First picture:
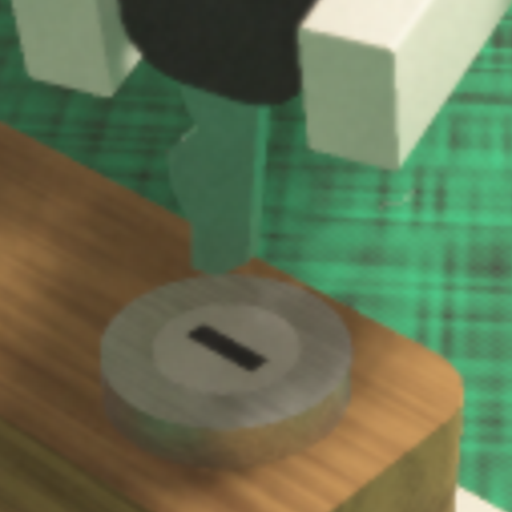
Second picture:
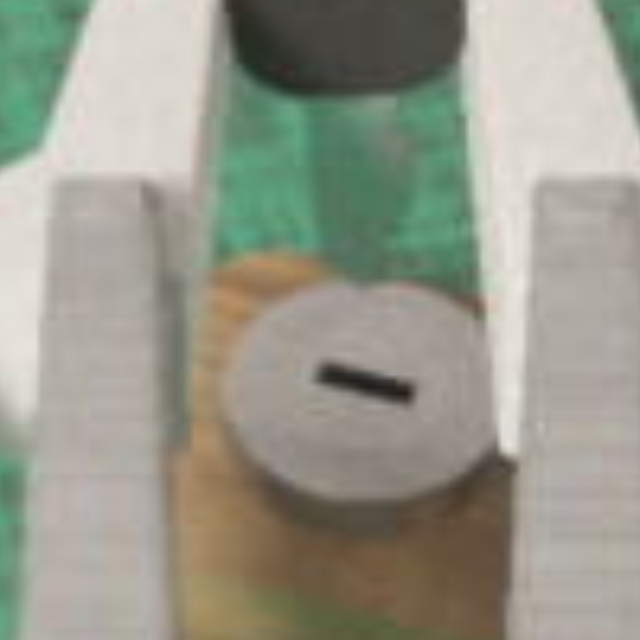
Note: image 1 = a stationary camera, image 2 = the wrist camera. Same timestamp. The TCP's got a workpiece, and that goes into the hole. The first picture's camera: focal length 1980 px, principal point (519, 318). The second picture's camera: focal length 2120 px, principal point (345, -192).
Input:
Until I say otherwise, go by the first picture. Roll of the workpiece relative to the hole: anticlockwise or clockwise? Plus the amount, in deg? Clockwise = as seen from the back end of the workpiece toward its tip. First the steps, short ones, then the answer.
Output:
Across its tip, its midline runs from (197, 261) to (222, 269)
Matched to the hole, that would run from (200, 258) to (220, 271)
So it's rolled about 18° anticlockwise
Answer: anticlockwise, 18°
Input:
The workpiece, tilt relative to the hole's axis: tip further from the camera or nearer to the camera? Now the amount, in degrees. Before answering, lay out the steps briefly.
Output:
Tip at (210, 265)
20 mm back along its center line: (219, 96)
If it were straight, that would be at (205, 88)
The difference has a component of 7.5 px nearer to the camera
At about 5.63 px/mm, that's 7.5 / 5.63 = 1.3 mm
Its back end leans asin(1.3 / 20) = 4° that way, so its tip points further from the camera
Answer: further, 4°
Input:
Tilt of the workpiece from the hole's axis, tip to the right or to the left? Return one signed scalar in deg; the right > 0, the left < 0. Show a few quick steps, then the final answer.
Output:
Tip at (210, 265)
20 mm back along its center line: (219, 96)
If it were straight, that would be at (205, 88)
The difference has a component of 13.8 px to the right
At about 11.05 px/mm, that's 13.8 / 11.05 = 1.2 mm
Its back end leans asin(1.2 / 20) = 3° that way, so its tip points to the left
Answer: -3
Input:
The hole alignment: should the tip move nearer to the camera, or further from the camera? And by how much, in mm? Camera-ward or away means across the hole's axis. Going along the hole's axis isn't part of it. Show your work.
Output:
The first picture: tip at (210, 265), hole at (226, 348)
The second picture: tip at (374, 276), hole at (366, 383)
Let g be the gap along the axis, d the offset away from the first picture's camera, and s the offset to the right in the first picture
s ≈ -1.5 mm
In the first picture it looks 8.1 mm out along the axis: 0.79 g + 0.62 d = 8.1
In the second picture it looks 9.1 mm out along the axis: 0.66 g - 0.66 d - 0.35 s = 9.1
Solving: g = 11.5 mm, d = -1.5 mm
Answer: further, 1.5 mm
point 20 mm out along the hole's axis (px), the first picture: (223, 183)
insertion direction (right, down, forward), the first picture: [-0.07, 0.80, 0.60]
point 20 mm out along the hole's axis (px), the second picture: (368, 220)
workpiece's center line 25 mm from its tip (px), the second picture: (351, 49)
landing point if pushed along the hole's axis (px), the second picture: (373, 367)
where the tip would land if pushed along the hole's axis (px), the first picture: (212, 357)
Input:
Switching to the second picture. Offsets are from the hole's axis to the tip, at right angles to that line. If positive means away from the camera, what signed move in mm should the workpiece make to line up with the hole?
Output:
-2.0 mm
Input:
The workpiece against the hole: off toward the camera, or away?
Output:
away
